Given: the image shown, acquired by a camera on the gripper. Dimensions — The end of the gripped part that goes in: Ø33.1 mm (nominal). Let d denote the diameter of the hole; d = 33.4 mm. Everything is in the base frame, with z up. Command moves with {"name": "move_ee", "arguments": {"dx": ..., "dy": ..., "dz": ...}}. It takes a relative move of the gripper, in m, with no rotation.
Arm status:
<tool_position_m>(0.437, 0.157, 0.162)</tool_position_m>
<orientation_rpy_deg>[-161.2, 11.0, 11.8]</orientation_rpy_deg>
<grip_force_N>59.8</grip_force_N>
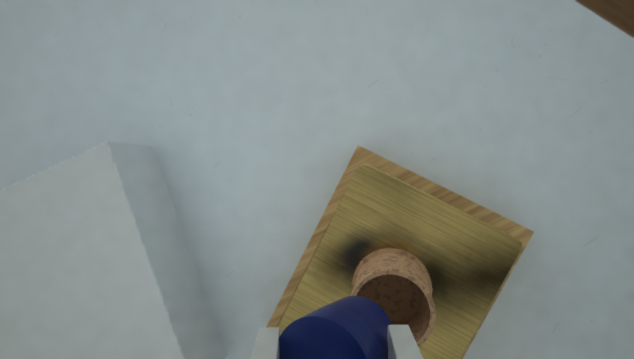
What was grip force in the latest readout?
59.8 N
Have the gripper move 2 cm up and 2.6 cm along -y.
{"name": "move_ee", "arguments": {"dx": 0.000, "dy": -0.026, "dz": 0.020}}
